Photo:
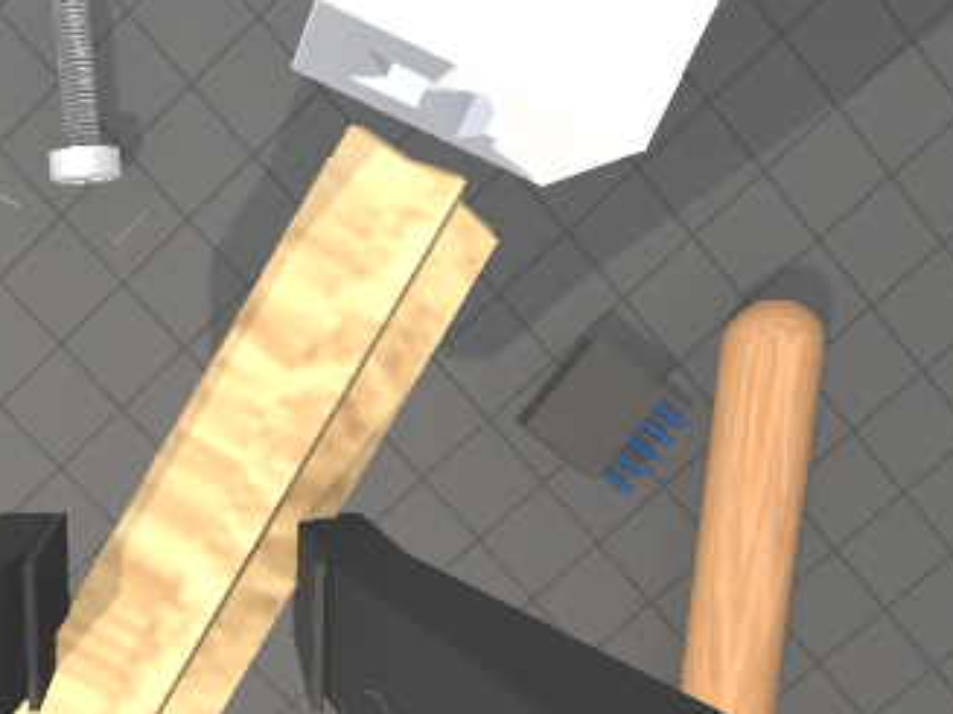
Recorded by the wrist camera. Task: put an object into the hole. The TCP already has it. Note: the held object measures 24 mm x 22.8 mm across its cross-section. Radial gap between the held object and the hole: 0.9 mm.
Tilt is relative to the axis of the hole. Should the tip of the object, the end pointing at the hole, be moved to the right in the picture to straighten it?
No
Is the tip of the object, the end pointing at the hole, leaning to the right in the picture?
Yes
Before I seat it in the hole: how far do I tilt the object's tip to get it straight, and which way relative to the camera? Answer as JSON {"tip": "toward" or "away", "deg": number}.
{"tip": "toward", "deg": 8.4}
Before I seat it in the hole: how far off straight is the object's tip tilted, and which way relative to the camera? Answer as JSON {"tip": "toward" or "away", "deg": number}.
{"tip": "away", "deg": 8.4}
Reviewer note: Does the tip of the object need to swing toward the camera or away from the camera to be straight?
The tip needs to swing 8.4° toward the camera.
